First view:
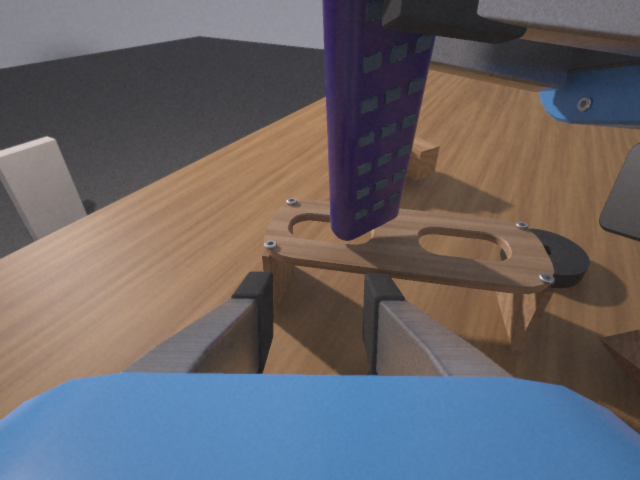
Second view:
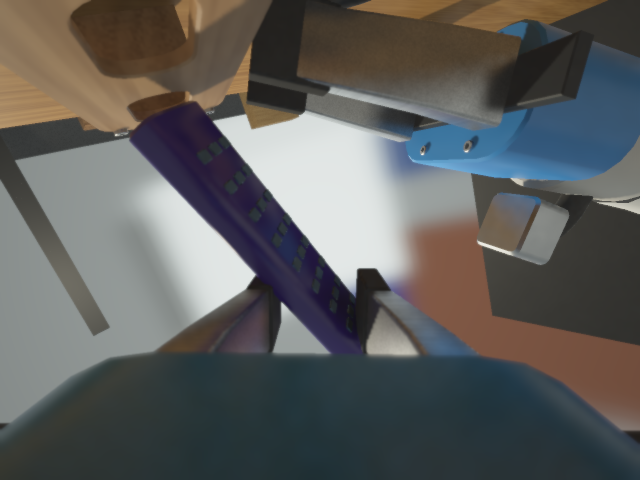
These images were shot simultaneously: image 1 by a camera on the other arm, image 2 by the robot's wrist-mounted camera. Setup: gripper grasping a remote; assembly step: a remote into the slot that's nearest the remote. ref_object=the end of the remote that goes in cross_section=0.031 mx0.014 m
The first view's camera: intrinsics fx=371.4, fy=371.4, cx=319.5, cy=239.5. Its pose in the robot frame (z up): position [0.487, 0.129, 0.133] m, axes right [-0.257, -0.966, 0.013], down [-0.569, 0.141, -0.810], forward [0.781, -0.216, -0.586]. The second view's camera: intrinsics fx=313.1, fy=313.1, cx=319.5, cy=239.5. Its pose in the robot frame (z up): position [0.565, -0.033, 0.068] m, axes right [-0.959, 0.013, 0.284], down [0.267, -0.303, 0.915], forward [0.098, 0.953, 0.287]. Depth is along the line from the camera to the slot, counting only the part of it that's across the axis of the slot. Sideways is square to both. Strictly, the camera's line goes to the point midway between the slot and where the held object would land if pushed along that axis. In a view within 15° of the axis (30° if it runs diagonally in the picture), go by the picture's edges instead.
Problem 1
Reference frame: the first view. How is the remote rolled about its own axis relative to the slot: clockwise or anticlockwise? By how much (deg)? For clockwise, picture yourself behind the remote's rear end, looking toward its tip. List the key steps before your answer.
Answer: Across its tip, its midline runs from (336, 233) to (391, 206)
Matched to the slot, that would run from (332, 215) to (398, 223)
So it's rolled about 40° anticlockwise
Final answer: Anticlockwise, 40°

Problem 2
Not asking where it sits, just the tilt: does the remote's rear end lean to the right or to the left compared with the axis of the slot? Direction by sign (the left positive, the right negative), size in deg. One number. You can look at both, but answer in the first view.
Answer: 1

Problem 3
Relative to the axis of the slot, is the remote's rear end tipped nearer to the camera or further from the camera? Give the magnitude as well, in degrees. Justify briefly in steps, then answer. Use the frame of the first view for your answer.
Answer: If it were straight, the remote would be seen about 58° from end-on
It's seen about 37° from end-on
Its rear end leans 58 - 37 = 21° nearer to the camera, so its tip points further from the camera
Final answer: Nearer, 21°

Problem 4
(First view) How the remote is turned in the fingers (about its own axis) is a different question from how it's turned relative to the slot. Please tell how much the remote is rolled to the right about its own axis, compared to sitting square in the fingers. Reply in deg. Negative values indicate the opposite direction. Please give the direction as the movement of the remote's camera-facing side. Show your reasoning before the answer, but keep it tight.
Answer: Across its tip, its midline runs from (336, 233) to (391, 206)
Square in the fingers, that would run from (333, 229) to (395, 210)
So it's rolled about 11° to the right
Final answer: 11

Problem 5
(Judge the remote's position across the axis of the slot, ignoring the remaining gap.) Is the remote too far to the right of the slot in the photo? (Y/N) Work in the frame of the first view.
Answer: Y

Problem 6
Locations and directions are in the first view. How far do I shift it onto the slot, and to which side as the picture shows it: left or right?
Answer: 14.6 mm to the left

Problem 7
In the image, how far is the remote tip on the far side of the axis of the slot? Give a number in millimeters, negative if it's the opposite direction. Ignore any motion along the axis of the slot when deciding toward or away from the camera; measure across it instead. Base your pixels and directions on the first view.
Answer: -0.1
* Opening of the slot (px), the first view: (330, 227)
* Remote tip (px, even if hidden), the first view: (364, 219)
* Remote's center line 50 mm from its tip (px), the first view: (373, 125)
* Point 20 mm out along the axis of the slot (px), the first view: (332, 187)
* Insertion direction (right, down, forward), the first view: [-0.01, 0.81, 0.59]
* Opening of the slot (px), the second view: (162, 108)
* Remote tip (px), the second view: (163, 116)
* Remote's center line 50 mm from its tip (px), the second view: (263, 231)
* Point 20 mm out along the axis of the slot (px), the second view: (184, 163)
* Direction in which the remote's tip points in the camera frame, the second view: [-0.57, -0.73, -0.38]
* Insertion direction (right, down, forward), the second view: [-0.28, -0.91, -0.29]
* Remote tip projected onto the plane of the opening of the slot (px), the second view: (155, 99)
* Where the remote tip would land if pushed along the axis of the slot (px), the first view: (363, 230)
